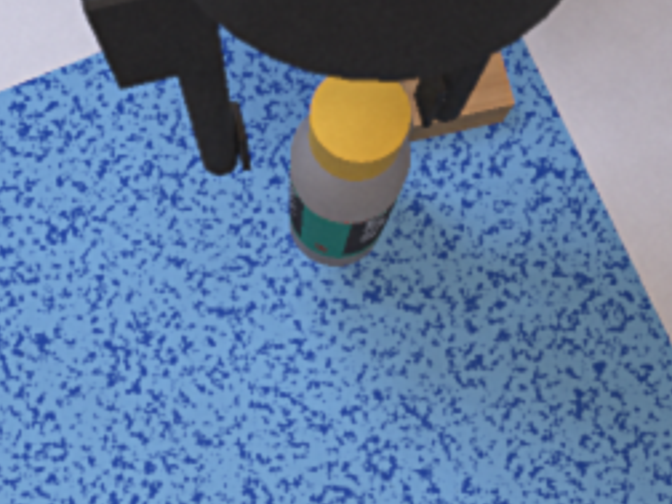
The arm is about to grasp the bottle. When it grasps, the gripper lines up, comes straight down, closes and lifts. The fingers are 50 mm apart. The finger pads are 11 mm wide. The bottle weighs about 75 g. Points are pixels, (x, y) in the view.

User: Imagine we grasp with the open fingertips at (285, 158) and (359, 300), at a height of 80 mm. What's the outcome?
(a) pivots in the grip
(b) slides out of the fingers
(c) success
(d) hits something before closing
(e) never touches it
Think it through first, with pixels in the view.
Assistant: Way in: a finger hits the bottle at (299, 149).
Answer: d
